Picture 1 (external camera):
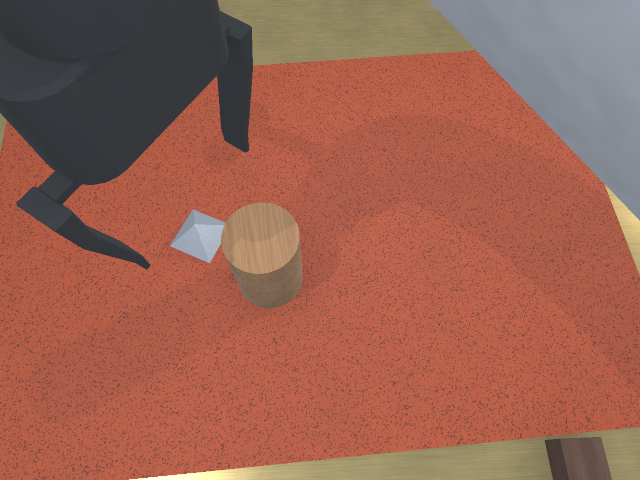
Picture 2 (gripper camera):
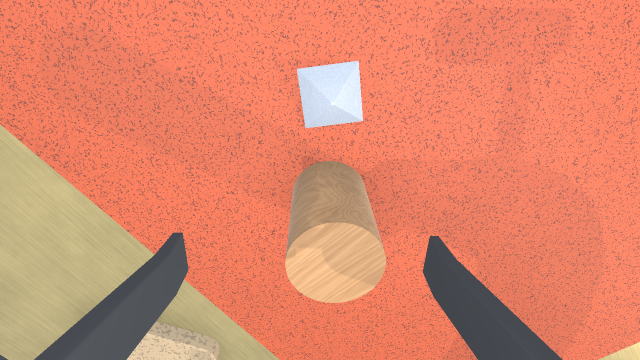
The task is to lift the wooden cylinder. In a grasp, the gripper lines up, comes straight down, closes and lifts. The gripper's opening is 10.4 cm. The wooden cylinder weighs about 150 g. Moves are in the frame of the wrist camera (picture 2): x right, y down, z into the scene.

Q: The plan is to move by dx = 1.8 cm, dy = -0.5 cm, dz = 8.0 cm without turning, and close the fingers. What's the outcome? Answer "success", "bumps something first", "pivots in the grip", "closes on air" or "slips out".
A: success
